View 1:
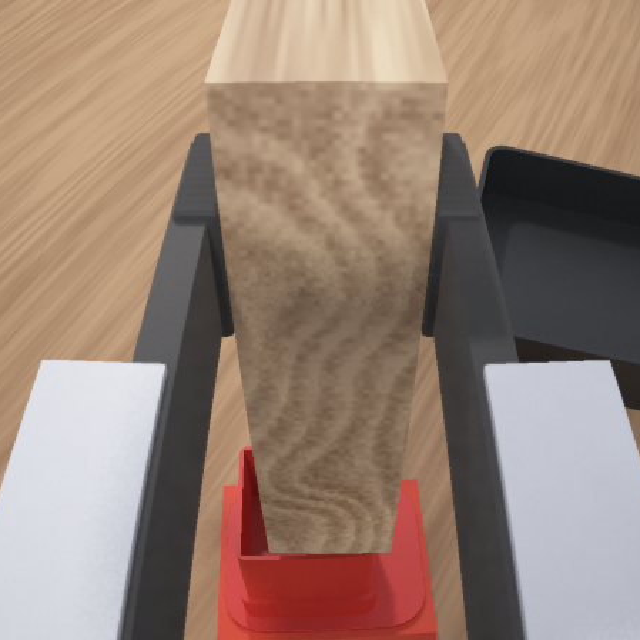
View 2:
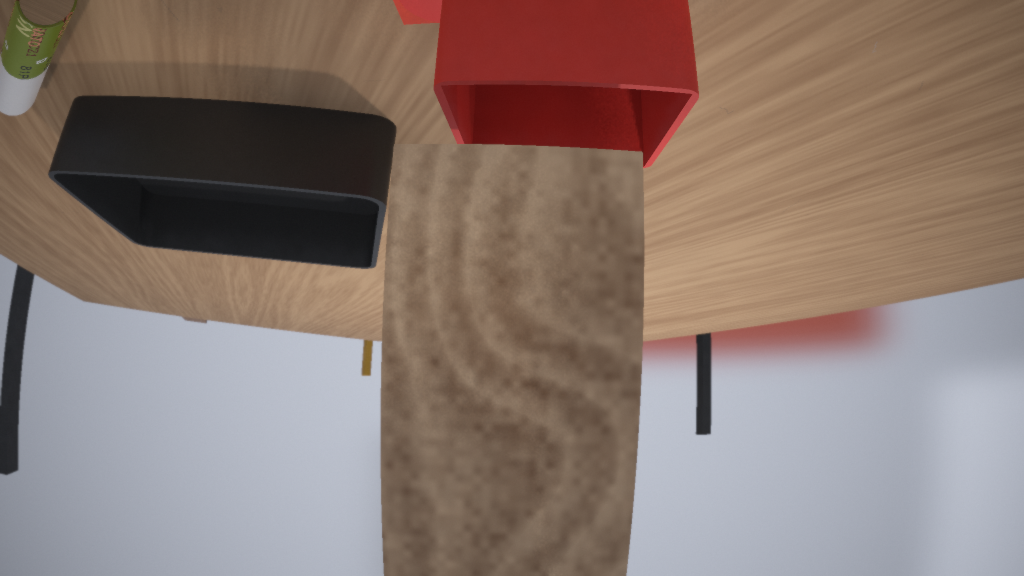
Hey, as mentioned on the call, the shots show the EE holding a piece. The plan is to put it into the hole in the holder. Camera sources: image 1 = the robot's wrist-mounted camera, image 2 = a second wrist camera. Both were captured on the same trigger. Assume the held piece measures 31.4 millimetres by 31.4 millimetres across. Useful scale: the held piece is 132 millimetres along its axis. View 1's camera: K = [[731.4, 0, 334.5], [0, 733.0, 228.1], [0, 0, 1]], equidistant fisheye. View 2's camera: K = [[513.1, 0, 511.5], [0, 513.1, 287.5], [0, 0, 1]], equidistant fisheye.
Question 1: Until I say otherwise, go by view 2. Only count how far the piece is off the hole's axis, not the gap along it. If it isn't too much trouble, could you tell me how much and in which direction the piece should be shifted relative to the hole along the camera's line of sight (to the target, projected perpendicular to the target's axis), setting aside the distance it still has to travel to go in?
7 mm away from the camera
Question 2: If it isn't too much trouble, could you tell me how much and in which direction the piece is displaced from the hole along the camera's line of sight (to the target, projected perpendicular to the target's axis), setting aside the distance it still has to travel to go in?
7 mm toward the camera
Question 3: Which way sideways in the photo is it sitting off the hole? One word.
left
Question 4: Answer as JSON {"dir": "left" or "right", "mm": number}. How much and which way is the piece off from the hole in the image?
{"dir": "left", "mm": 7}
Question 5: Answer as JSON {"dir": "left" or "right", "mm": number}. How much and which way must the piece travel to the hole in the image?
{"dir": "right", "mm": 7}
